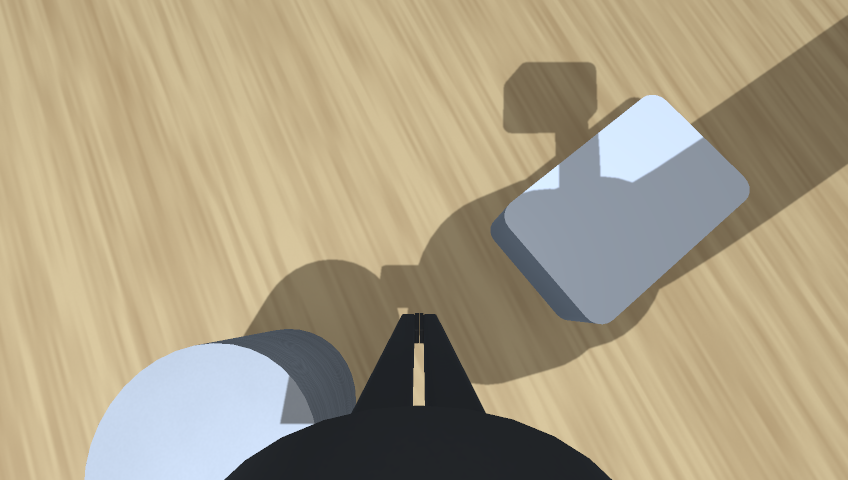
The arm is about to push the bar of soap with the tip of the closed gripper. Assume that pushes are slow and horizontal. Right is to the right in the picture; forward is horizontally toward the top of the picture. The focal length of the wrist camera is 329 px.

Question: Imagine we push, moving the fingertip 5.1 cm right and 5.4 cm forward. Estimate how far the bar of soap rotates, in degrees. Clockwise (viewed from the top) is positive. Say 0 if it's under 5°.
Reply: 18
